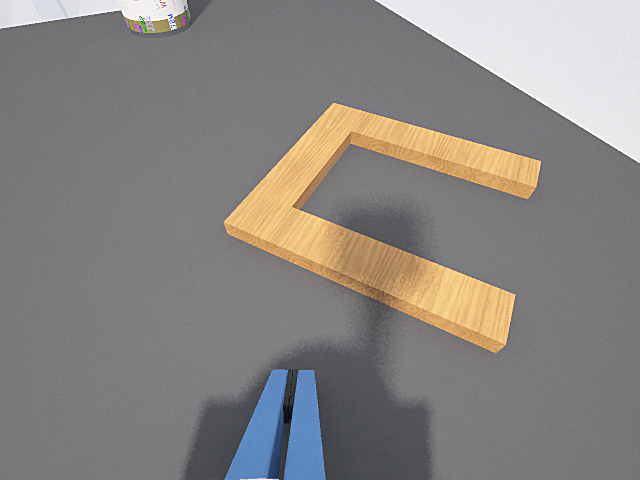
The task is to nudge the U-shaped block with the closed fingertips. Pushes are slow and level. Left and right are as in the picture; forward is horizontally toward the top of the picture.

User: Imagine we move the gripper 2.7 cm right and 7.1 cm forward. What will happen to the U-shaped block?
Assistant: It slides along with almost no turn.
